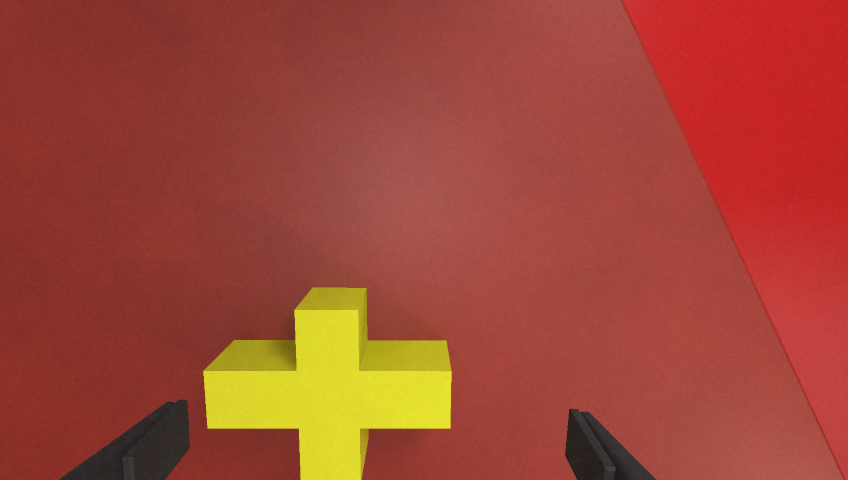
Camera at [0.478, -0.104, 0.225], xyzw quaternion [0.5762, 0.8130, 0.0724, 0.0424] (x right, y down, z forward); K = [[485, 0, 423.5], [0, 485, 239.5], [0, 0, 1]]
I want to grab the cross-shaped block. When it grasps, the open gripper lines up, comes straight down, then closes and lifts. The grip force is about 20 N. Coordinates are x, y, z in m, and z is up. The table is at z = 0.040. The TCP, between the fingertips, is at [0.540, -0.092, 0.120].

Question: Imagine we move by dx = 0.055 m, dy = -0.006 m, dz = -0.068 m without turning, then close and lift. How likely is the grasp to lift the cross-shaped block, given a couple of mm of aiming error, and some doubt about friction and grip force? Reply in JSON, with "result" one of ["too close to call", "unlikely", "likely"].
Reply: {"result": "likely"}
